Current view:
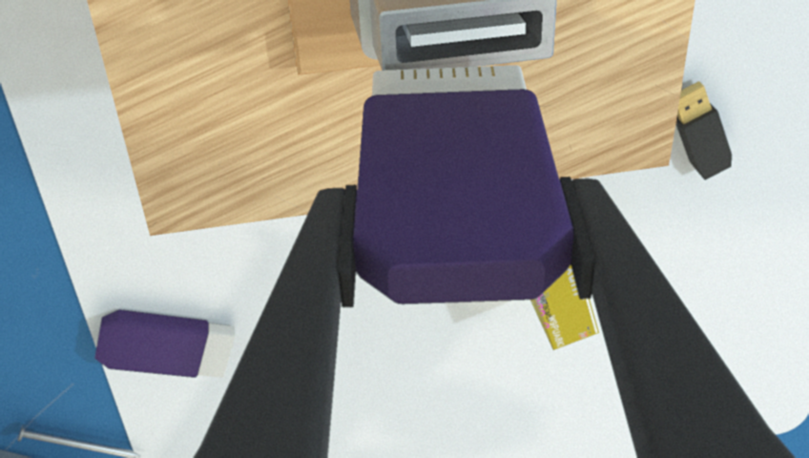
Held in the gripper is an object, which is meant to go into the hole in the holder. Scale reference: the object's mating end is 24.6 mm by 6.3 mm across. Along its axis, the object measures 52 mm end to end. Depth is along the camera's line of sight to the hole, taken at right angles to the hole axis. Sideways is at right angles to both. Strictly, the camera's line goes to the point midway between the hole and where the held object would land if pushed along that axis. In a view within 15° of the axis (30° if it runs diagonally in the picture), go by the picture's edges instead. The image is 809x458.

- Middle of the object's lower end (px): [447, 84]
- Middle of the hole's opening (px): [469, 36]
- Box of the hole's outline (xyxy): [394, 9, 543, 63]
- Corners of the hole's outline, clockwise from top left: [394, 25], [543, 9], [541, 47], [396, 63]
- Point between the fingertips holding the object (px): [458, 198]
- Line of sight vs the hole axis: 27°
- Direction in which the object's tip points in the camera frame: [-0.01, -0.59, 0.81]
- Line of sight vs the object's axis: 26°
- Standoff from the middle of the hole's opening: 4.1 mm
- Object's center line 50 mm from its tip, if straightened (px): [535, 265]
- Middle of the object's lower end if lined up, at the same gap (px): [475, 46]
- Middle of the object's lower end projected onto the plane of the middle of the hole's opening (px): [441, 73]

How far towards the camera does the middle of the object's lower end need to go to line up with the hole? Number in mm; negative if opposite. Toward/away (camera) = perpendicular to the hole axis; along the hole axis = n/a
3.5

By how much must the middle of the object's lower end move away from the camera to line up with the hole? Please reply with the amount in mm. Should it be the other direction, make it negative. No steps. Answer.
-3.5

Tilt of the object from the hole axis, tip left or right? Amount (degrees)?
Right, 9°

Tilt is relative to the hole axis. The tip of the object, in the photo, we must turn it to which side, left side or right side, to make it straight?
left
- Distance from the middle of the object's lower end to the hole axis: 7.9 mm
